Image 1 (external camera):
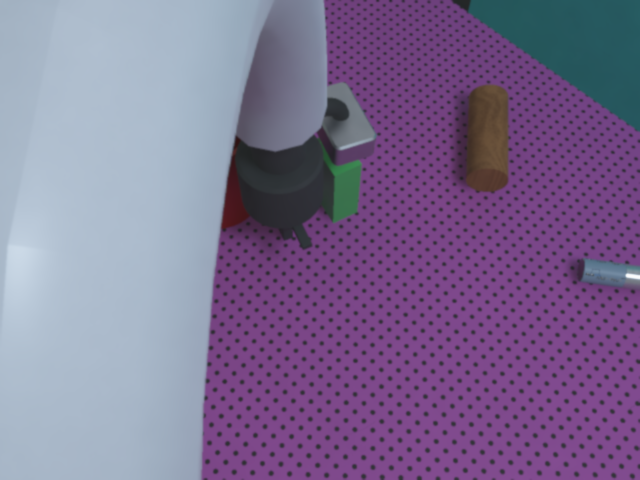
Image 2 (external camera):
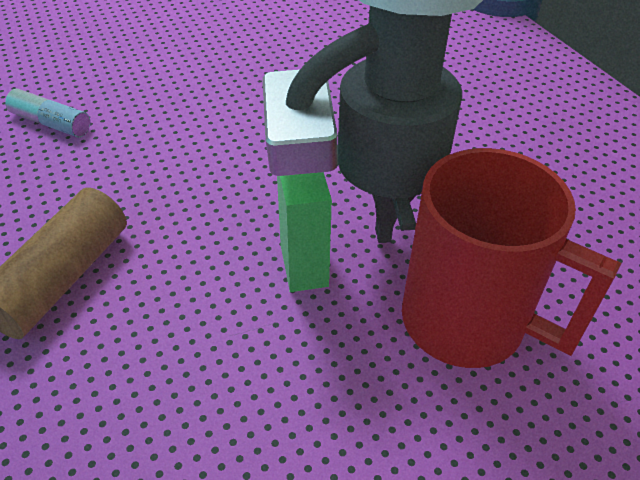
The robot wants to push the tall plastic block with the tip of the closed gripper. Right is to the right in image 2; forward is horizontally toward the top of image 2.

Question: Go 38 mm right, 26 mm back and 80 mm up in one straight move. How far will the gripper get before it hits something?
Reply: About 1 mm
